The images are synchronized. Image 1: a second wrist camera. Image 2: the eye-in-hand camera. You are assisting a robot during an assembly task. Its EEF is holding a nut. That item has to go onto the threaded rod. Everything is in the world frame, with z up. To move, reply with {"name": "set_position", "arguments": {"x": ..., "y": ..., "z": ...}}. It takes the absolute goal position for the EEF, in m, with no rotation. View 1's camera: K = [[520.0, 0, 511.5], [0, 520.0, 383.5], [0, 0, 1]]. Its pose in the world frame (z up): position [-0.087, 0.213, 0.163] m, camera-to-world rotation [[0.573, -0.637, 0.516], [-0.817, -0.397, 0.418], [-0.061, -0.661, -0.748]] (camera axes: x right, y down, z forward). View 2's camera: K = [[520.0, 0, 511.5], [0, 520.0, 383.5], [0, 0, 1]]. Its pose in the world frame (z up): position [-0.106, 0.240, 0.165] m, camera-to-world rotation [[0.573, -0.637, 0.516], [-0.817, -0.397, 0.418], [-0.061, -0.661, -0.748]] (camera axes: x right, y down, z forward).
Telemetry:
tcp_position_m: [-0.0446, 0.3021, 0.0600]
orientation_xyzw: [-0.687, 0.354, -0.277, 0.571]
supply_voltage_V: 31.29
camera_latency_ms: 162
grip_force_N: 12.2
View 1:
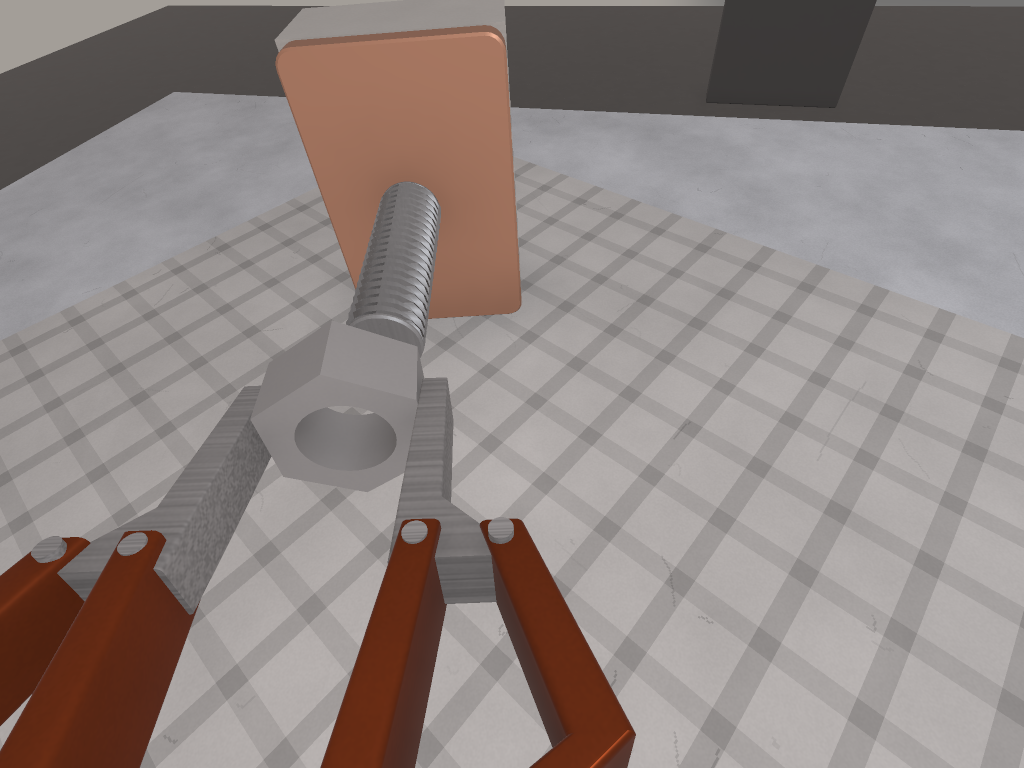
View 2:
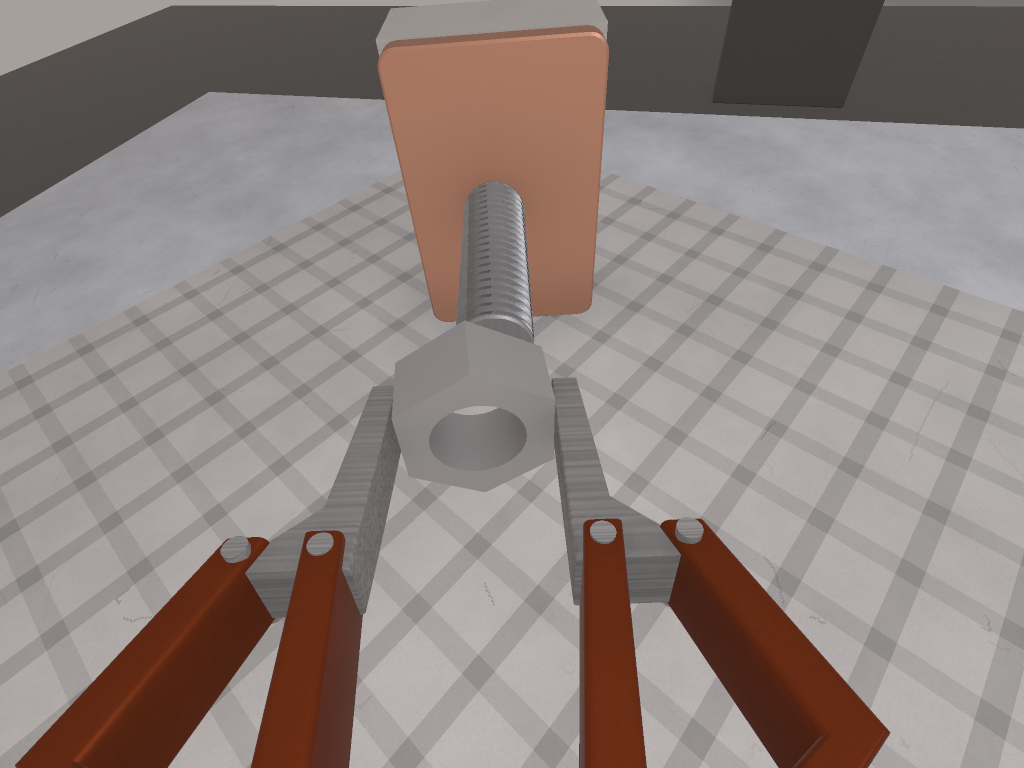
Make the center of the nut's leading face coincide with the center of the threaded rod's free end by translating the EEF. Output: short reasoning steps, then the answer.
Now at [-0.0446, 0.3021, 0.0600]
Move by [0.0153, 0.0036, 0.0001]
x: -0.0446 + 0.0153 = -0.0293
y: 0.3021 + 0.0036 = 0.3057
z: 0.0600 + 0.0001 = 0.0601
So: {"name": "set_position", "arguments": {"x": -0.0293, "y": 0.3057, "z": 0.0601}}
